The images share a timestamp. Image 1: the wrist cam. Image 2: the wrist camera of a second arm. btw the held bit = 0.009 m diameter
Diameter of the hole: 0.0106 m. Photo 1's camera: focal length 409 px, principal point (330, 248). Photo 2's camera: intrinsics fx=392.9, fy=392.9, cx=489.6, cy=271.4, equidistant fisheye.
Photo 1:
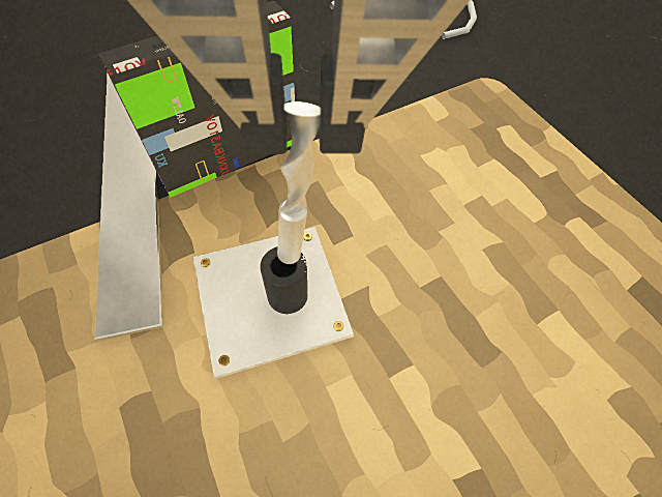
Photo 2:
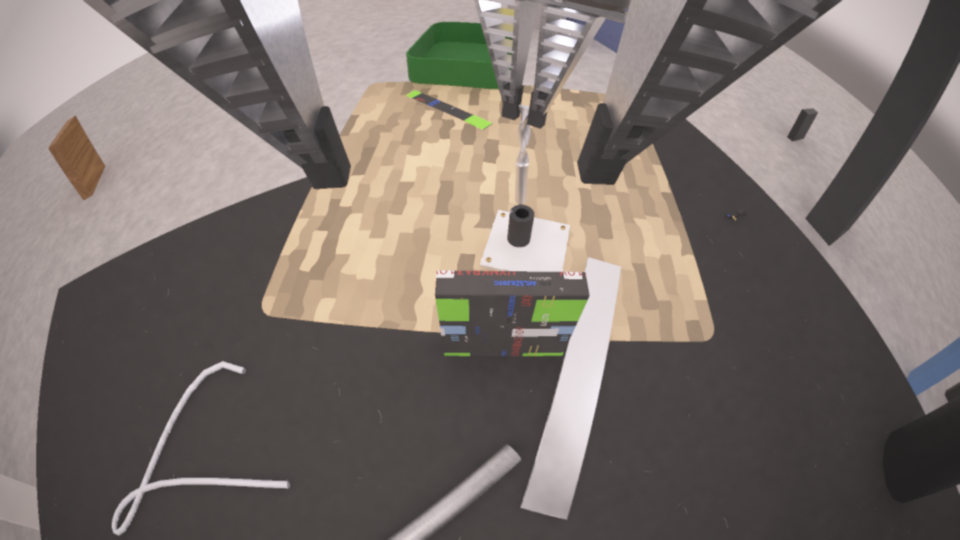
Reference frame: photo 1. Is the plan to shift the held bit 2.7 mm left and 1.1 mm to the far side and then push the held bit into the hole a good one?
No. Tilt the held bit's tail end 5° left and 5° to the far side, pivoting on its bottom. Then make that move, and push it straight in.
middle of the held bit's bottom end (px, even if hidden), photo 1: (288, 254)
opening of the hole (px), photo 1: (283, 265)
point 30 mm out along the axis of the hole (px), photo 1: (277, 224)
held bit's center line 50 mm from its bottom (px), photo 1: (296, 177)
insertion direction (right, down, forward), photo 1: [-0.03, 0.51, 0.86]
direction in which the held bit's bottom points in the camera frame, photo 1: [-0.13, 0.44, 0.89]
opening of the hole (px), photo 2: (522, 212)
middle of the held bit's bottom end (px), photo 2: (520, 201)
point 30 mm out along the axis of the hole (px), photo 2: (526, 183)
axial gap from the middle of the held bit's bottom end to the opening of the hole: 10.0 mm
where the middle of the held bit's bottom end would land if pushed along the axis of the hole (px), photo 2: (519, 210)
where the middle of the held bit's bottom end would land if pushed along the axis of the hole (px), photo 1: (290, 266)
